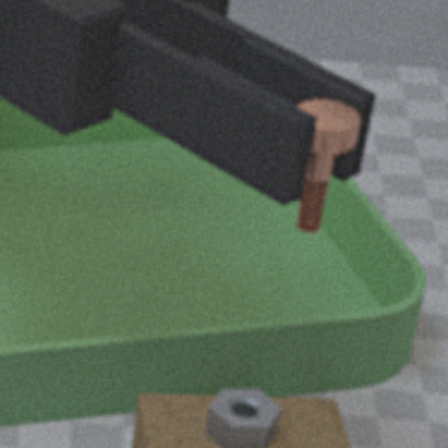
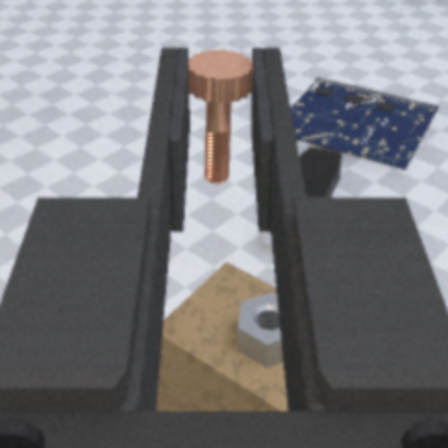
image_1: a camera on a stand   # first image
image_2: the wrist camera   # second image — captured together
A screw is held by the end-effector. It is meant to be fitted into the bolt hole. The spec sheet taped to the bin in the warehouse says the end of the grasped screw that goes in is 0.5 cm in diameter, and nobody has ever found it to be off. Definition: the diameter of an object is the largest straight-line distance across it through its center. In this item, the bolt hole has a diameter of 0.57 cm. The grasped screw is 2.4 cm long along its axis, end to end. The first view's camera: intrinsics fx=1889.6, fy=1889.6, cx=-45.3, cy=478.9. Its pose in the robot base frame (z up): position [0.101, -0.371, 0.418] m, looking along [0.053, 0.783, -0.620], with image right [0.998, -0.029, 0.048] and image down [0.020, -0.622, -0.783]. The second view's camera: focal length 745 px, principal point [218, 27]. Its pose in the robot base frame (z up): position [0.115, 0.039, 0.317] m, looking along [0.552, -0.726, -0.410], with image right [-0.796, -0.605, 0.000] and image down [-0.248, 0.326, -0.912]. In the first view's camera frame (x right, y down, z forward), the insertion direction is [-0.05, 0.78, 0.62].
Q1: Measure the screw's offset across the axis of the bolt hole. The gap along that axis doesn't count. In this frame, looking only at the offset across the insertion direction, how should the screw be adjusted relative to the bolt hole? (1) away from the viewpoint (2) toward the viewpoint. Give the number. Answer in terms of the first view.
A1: 2
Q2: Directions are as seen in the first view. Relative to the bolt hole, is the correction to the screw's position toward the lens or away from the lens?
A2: Toward the lens
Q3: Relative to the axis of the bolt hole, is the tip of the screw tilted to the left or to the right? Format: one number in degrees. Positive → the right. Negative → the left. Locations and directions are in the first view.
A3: 0.7
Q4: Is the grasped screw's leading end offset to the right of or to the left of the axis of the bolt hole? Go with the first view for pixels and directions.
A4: right
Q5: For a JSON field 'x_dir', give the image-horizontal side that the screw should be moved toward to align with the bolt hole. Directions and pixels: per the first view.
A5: left
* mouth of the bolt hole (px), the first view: [245, 407]
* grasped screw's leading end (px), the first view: [308, 227]
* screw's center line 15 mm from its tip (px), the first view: [320, 159]
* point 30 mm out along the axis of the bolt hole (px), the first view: [267, 281]
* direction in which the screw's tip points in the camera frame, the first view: [-0.03, 0.77, 0.64]
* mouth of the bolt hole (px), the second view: [269, 317]
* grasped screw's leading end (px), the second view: [216, 176]
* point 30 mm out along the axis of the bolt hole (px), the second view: [273, 203]
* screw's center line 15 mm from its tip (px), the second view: [218, 109]
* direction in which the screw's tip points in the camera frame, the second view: [-0.03, 0.91, 0.40]
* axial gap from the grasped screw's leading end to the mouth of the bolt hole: 37.5 mm
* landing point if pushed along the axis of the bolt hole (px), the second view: [216, 323]
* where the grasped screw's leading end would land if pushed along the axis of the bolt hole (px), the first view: [278, 384]
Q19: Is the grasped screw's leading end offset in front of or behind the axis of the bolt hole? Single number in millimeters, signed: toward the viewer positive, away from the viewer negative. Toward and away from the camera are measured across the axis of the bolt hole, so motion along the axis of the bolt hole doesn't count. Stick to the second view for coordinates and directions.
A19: 2.2
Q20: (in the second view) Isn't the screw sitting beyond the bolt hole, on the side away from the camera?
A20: No
